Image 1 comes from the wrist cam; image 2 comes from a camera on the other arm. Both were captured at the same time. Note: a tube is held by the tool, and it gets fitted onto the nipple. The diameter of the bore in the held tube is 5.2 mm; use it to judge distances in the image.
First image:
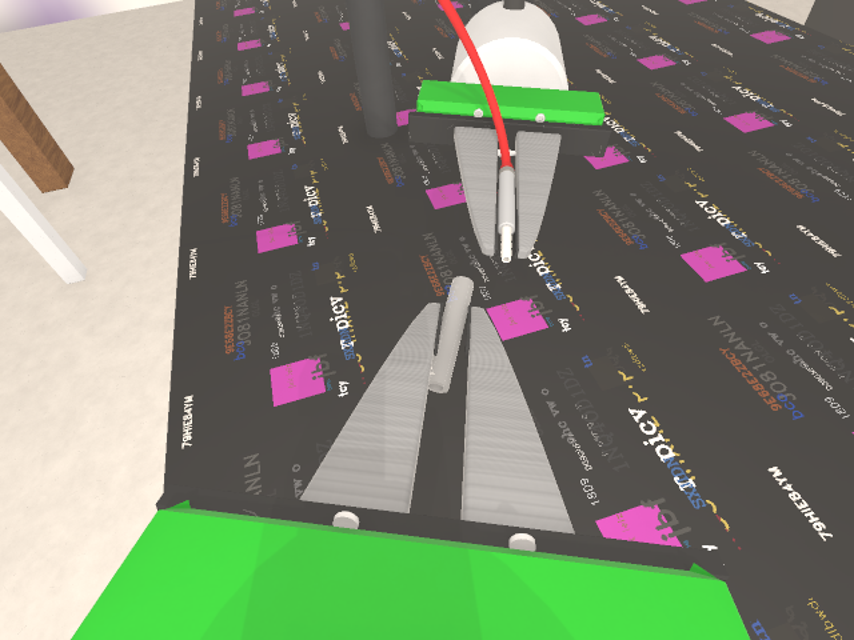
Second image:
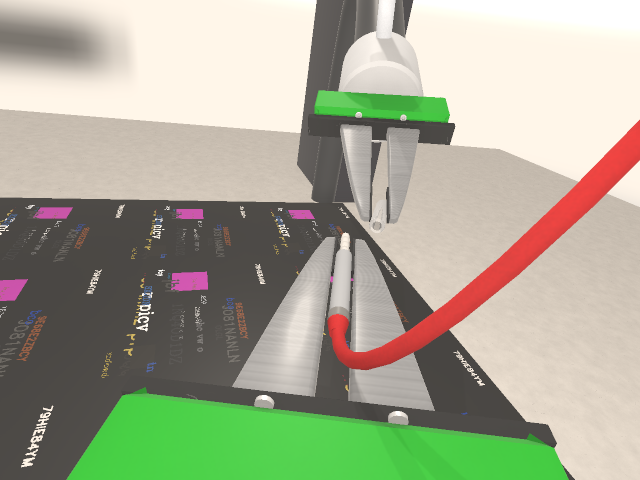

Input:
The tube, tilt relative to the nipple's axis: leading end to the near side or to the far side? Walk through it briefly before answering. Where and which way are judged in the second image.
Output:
Leading end at (376, 226)
30 mm back along its center line: (380, 212)
If it were straight, that would be at (375, 204)
The difference has a component of 7.5 px to the far side
At about 1.45 px/mm, that's 7.5 / 1.45 = 5.2 mm
Its back end leans asin(5.2 / 30) = 10° that way, so its leading end points to the near side
=> near side

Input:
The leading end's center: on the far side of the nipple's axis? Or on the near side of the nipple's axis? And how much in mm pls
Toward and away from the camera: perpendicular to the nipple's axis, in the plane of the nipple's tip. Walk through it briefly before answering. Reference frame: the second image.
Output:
The second image: leading end at (376, 226), nipple at (345, 235)
The first image: leading end at (463, 282), nipple at (506, 259)
Let g be the gap along the axis, d the offset away from the second image's camera, and s the offset to the right in the second image
s ≈ 16.7 mm
In the second image it looks 7.0 mm out along the axis: 0.48 g - 0.88 d + 0.08 s = 7.0
In the first image it looks 9.1 mm out along the axis: 0.66 g + 0.74 d - 0.17 s = 9.1
Solving: g = 15.7 mm, d = 2.1 mm
=> 2.1 mm to the far side

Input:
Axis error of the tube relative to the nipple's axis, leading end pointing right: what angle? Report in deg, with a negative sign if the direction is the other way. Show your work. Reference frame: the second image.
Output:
Leading end at (376, 226)
30 mm back along its center line: (380, 212)
If it were straight, that would be at (375, 204)
The difference has a component of 5.6 px right
At about 1.6 px/mm, that's 5.6 / 1.6 = 3.5 mm
Its back end leans asin(3.5 / 30) = 7° that way, so its leading end points left
=> -7

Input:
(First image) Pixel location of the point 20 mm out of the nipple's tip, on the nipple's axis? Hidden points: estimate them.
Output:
(506, 293)

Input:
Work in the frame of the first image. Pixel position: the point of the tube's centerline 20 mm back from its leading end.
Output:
(452, 324)

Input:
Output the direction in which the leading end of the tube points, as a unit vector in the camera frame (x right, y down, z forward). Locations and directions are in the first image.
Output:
[0.24, -0.82, 0.53]

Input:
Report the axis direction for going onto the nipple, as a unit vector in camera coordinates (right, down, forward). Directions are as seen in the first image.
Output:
[0.11, -0.74, 0.67]

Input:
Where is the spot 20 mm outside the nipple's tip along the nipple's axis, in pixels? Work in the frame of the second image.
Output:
(347, 219)

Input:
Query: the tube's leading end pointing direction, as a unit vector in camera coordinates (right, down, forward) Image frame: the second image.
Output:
[-0.22, 0.32, -0.92]

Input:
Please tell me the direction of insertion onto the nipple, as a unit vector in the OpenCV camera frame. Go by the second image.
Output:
[-0.10, 0.48, -0.87]

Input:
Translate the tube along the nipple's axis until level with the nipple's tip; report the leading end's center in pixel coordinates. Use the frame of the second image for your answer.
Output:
(377, 239)

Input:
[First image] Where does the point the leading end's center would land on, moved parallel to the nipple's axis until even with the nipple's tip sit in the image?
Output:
(465, 256)
